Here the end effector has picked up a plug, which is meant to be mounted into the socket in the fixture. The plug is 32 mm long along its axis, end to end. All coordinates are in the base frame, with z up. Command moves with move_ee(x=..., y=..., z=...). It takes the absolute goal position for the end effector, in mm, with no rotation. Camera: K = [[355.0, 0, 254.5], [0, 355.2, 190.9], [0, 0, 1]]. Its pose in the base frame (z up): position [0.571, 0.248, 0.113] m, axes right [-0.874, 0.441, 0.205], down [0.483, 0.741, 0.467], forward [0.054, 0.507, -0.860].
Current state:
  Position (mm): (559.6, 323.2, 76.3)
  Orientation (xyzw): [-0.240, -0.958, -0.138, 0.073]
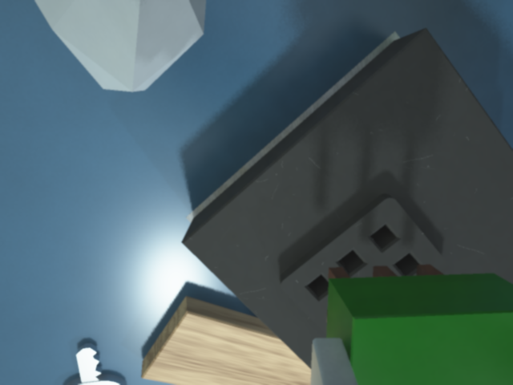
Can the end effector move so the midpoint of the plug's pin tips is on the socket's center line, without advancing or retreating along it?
move_ee(x=560.4, y=323.9, z=76.5)
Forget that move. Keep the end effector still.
move_ee(x=559.6, y=323.2, z=76.3)
